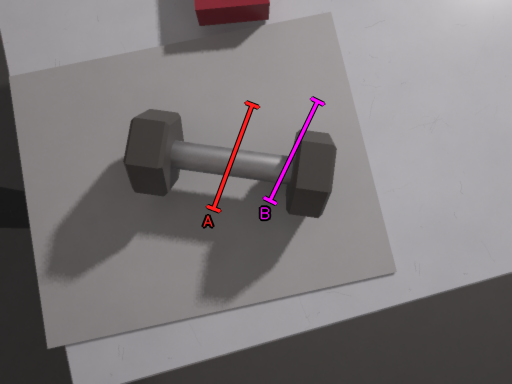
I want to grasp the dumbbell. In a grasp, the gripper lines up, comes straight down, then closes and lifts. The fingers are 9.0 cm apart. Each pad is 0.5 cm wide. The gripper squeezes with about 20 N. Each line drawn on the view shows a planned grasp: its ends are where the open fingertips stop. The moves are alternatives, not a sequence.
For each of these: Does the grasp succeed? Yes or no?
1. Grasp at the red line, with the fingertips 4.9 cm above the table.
No
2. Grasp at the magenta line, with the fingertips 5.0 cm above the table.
No
